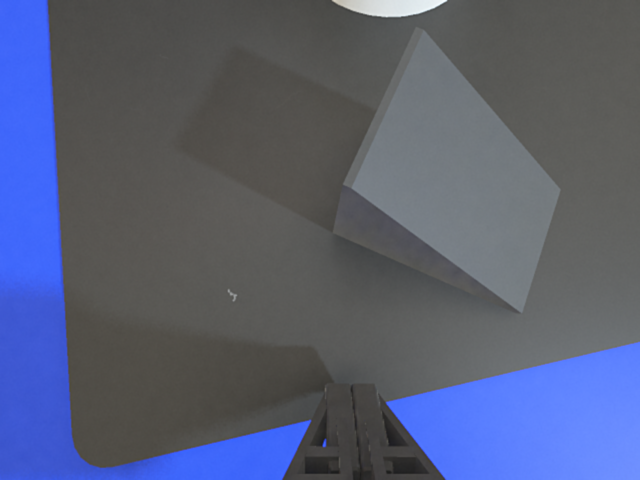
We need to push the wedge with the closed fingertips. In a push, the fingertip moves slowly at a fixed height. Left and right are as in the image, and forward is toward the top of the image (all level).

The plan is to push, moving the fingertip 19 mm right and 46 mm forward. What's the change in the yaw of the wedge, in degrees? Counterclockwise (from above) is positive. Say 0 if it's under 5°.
0
